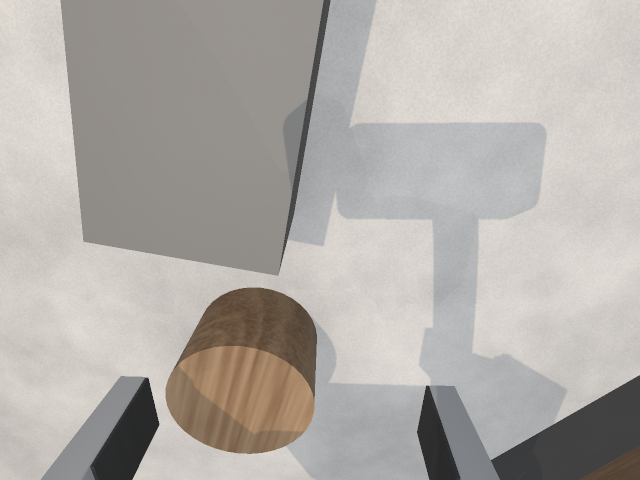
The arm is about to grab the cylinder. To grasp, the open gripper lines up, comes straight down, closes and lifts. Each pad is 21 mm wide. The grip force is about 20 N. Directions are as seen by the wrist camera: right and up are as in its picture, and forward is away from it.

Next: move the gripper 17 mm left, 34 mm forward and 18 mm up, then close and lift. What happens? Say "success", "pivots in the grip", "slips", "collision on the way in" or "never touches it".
success
